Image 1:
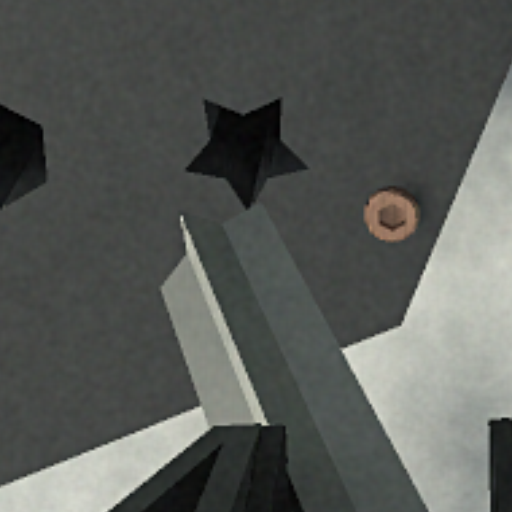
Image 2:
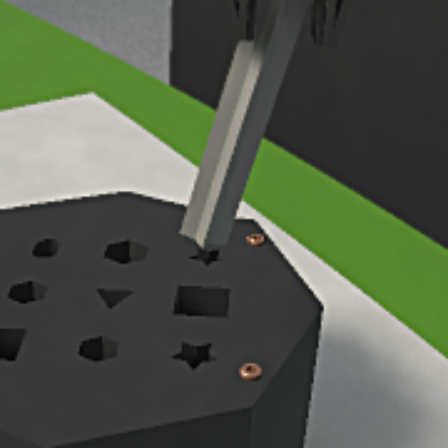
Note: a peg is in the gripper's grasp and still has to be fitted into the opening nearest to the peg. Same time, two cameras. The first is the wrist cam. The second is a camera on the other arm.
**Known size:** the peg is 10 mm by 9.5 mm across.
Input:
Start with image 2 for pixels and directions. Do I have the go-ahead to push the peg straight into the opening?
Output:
No. Swing the peg's rear end 13 deg left, pivoting on its tip. Move the peg 0.8 mm left and 0.9 mm toward the camera. Then slide it straight in.
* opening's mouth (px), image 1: (245, 150)
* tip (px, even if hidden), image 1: (223, 257)
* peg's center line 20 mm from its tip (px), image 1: (266, 354)
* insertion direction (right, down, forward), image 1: [0.01, -0.42, 0.91]
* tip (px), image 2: (202, 238)
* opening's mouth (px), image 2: (195, 354)
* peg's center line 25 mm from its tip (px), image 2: (236, 132)
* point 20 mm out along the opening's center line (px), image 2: (197, 280)
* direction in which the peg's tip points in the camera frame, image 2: [-0.29, 0.72, 0.63]
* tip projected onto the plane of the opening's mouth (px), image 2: (198, 352)
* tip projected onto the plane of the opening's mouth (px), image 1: (252, 140)
